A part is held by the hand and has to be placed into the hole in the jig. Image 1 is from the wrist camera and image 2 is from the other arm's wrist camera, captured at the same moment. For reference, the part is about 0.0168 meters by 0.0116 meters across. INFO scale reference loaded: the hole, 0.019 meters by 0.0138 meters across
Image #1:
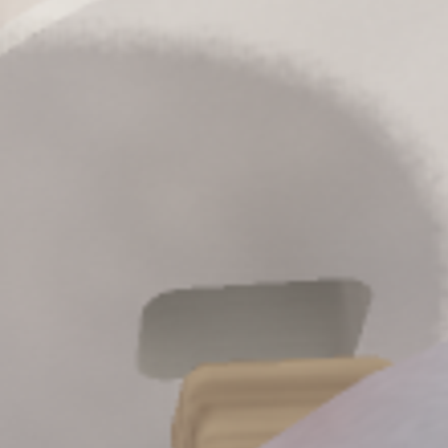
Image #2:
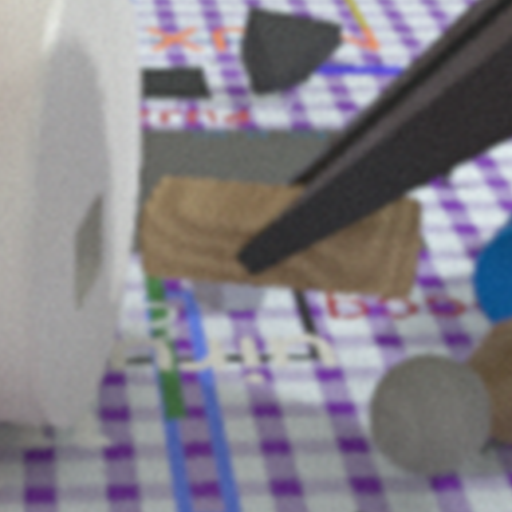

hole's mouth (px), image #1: (250, 331)
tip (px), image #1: (279, 391)
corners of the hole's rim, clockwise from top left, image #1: (144, 291), (378, 276), (351, 368), (133, 382)
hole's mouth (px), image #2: (88, 251)
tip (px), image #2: (149, 225)
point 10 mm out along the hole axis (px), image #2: (152, 257)
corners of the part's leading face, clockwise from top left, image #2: (159, 181), (158, 237), (140, 270), (140, 211)
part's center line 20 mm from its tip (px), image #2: (279, 236)
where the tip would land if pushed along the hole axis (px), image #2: (89, 219)
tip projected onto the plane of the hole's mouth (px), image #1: (262, 295)

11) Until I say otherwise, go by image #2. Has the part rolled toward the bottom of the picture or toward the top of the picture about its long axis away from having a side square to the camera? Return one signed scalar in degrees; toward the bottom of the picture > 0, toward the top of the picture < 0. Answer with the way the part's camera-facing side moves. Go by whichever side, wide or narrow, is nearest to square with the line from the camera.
20

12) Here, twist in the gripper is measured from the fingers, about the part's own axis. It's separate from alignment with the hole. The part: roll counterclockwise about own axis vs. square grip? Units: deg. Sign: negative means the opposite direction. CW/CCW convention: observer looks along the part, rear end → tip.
2

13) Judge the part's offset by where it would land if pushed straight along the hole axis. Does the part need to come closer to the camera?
No.

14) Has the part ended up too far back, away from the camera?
No
